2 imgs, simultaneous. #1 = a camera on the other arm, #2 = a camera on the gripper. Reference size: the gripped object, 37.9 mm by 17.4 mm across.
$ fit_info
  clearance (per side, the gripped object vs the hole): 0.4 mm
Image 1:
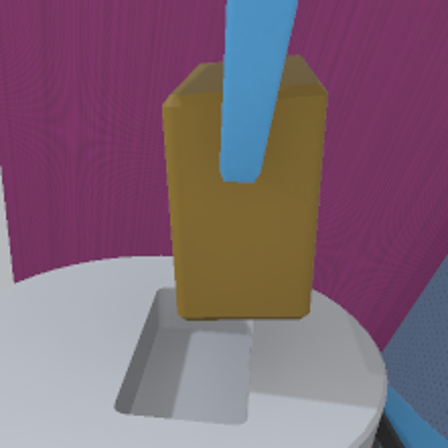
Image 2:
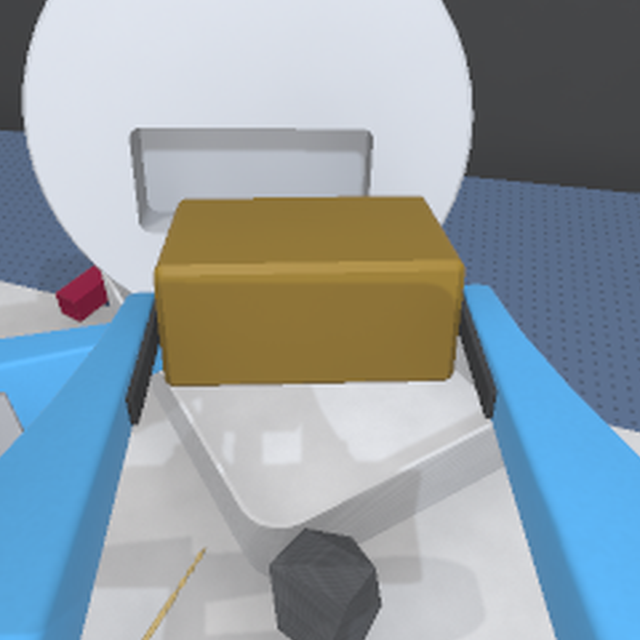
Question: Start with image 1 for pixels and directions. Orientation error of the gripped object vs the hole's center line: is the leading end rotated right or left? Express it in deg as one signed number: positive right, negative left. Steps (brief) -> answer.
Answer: Leading end at [245, 267]
10 mm back along its center line: [245, 203]
If it were straight, that would be at [251, 203]
The difference has a component of 5.8 px left
At about 6.83 px/mm, that's 5.8 / 6.83 = 0.8 mm
Its back end leans asin(0.8 / 10) = 5° that way, so its leading end points right
Answer: 5
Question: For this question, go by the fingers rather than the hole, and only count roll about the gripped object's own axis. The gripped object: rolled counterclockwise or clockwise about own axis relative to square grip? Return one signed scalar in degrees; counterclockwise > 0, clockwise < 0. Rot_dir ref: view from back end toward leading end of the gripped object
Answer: -1
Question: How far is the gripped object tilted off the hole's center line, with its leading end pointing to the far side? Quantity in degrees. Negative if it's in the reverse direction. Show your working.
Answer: If it were straight, the gripped object would be seen about 66° from end-on
It's seen about 68° from end-on
Its back end leans 68 - 66 = 2° to the far side, so its leading end points to the near side
Answer: -2
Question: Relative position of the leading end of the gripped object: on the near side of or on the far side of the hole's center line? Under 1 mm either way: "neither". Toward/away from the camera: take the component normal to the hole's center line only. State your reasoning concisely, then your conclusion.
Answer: Image 1: leading end at [245, 267], hole at [194, 343]
Image 2: leading end at [301, 248], hole at [252, 182]
Let g be the gap along the axis, d the offset away from image 1's camera, and s the offset to the right in image 1
s ≈ 7.2 mm
In image 1 it looks 12.4 mm out along the axis: 0.85 g + 0.52 d - 0.03 s = 12.4
In image 2 it looks 8.8 mm across the axis (right is positive): 0.99 d + 0.17 s = 8.8
Solving: g = 10.2 mm, d = 7.7 mm
Answer: far side
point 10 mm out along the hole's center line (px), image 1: [196, 286]
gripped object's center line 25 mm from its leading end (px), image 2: [309, 322]
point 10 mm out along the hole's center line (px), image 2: [249, 207]
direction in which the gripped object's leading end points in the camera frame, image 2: [-0.03, -0.47, 0.88]
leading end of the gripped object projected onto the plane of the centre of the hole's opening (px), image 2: [300, 221]
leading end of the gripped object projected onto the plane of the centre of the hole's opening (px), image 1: [240, 322]
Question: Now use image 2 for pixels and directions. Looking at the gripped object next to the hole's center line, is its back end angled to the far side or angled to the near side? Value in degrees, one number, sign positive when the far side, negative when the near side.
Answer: -5
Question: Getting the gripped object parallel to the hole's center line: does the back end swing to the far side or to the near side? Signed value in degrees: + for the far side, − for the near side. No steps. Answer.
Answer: 5
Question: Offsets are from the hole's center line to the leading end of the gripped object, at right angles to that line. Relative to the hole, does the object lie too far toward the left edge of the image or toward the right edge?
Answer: It lies too far toward the right edge.
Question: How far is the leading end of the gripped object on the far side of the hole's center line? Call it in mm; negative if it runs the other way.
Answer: 6.6
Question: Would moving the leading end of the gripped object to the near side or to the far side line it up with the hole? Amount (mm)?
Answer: near side, 6.6 mm
